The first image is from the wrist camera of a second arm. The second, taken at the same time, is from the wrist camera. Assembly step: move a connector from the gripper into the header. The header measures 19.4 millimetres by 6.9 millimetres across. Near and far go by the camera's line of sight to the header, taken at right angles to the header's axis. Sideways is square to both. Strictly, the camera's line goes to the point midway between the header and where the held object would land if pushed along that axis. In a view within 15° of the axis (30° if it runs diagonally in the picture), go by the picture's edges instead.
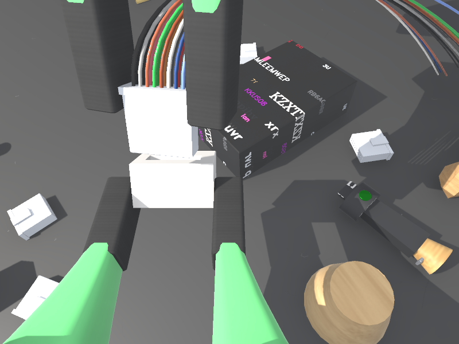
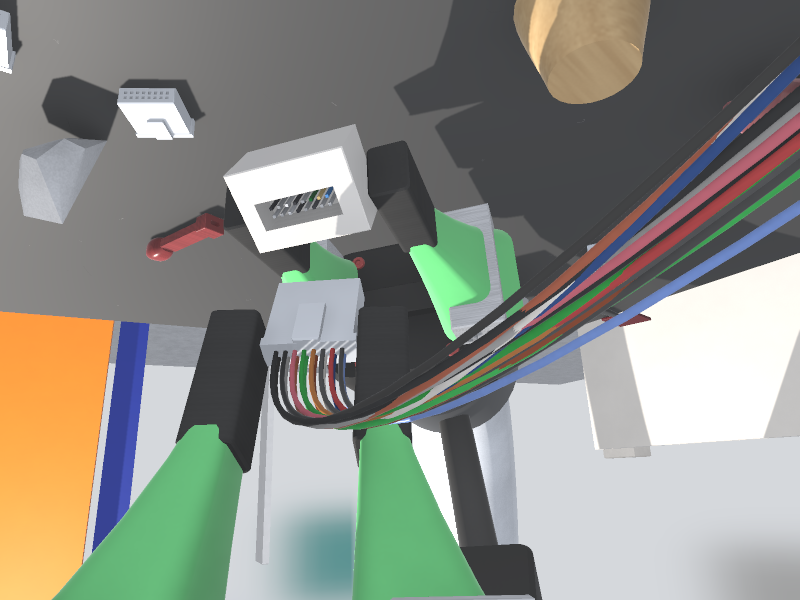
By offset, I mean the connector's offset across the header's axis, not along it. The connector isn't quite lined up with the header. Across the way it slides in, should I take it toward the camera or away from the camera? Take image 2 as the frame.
toward

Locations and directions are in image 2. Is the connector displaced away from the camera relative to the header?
Yes

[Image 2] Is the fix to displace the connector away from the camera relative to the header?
No

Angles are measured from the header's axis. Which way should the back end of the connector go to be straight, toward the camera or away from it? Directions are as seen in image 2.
Toward the camera, by 7.3°.

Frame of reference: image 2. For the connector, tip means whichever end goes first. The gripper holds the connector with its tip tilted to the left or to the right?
The tip is tilted to the left.

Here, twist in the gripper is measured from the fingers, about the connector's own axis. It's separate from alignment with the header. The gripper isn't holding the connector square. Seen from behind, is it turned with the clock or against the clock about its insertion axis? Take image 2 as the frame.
It's turned against the clock.

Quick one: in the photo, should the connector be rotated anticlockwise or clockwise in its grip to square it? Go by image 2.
It should be rotated clockwise in its grip.

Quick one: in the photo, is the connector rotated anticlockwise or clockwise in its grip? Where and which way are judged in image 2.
It's rotated anticlockwise in its grip.

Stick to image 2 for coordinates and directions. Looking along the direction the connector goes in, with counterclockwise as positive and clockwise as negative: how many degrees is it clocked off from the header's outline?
-10.1°

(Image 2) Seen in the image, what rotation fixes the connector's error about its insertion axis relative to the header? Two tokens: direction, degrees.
anticlockwise 10.1

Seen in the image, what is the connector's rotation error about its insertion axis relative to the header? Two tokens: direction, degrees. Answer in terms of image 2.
clockwise 10.1

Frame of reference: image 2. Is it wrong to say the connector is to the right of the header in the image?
No

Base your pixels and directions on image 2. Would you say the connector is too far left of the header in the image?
No
